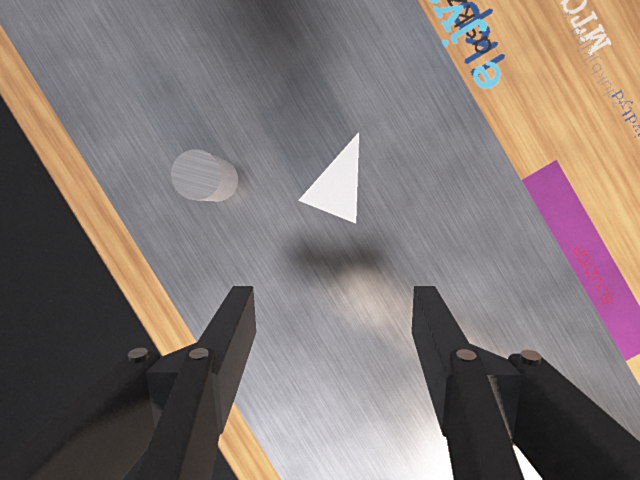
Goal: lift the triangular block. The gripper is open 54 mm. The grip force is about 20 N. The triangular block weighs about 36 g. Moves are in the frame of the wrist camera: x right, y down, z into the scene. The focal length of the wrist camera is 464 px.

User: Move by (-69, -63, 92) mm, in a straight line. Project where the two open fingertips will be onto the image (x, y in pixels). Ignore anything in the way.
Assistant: (152, 169) and (251, 168)

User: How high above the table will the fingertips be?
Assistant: 69 mm

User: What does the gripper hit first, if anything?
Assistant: Nothing

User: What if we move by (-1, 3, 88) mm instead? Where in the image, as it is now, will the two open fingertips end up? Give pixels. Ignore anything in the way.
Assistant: (275, 290) and (377, 290)

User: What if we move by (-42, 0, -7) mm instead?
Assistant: (126, 313) and (289, 313)

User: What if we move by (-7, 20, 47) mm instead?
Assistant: (253, 340) and (375, 340)

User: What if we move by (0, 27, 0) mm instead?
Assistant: (255, 389) and (413, 390)

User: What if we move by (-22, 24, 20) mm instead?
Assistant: (204, 365) and (344, 366)

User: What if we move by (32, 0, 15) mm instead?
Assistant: (345, 304) and (491, 304)

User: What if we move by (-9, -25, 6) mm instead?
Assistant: (231, 239) and (382, 238)

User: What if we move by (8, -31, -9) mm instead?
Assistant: (275, 218) and (442, 217)
